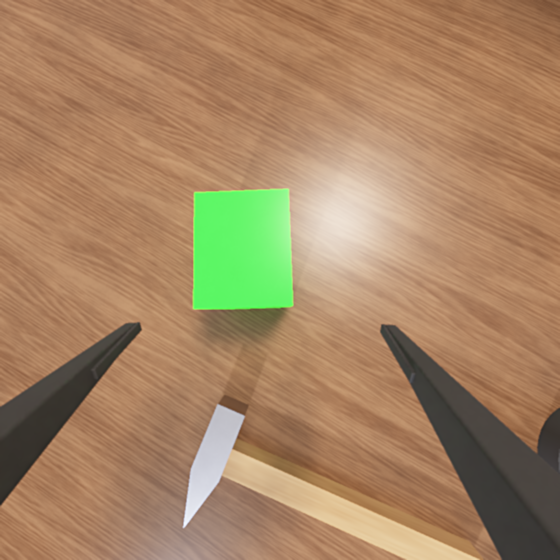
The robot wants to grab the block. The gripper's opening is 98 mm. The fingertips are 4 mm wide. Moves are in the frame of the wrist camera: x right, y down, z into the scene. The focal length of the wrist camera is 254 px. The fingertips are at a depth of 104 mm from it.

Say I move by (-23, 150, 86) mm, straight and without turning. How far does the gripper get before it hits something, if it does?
All the way
